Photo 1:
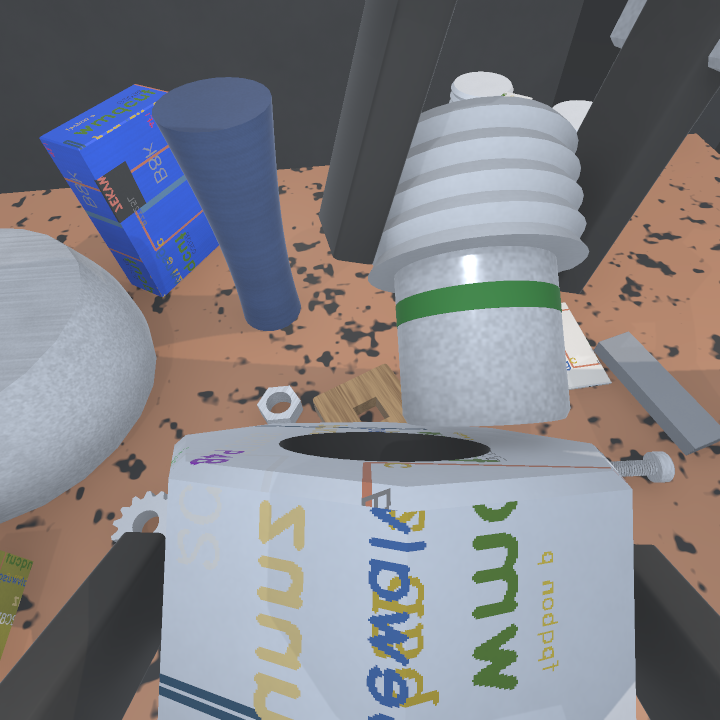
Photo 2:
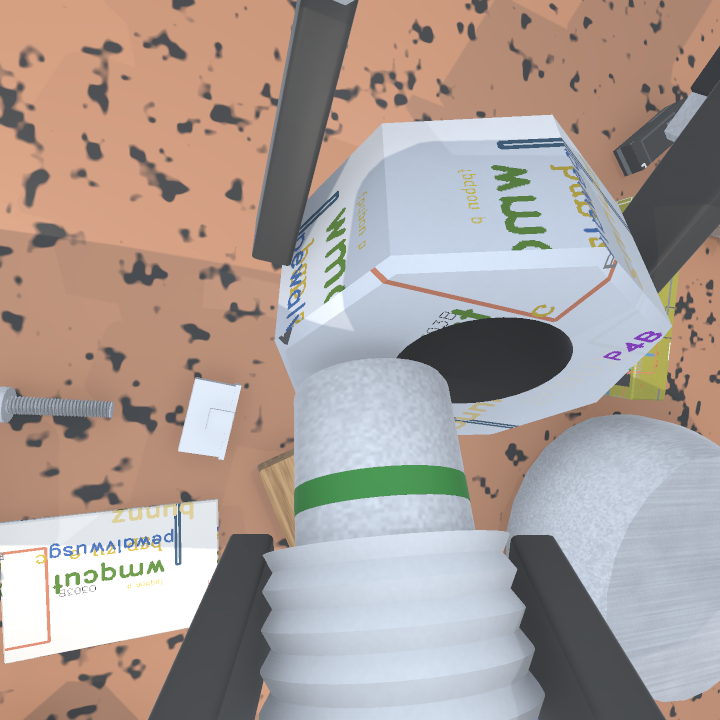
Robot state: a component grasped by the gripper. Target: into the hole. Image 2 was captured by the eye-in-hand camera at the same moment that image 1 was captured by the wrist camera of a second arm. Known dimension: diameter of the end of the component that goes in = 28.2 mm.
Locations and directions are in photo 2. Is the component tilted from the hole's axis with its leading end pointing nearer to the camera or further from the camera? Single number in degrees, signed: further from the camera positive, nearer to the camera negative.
-3

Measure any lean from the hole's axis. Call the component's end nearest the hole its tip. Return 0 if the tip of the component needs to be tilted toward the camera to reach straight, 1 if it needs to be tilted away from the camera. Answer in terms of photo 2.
1

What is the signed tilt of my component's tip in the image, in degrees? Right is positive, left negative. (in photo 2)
-3°

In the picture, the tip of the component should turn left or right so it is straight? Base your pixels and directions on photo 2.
right

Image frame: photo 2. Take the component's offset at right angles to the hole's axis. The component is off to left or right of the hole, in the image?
Left
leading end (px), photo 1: (483, 419)
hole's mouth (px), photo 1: (383, 443)
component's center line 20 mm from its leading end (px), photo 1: (474, 307)
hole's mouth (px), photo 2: (478, 367)
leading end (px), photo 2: (370, 391)
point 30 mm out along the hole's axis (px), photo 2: (508, 542)
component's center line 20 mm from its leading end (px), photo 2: (381, 503)
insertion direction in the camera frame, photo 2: [-0.01, -0.87, 0.50]
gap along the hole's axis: 3 mm
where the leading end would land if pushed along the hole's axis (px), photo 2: (370, 375)
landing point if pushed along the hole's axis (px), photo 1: (483, 438)

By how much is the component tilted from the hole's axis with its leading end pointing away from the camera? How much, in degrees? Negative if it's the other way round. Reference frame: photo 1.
0
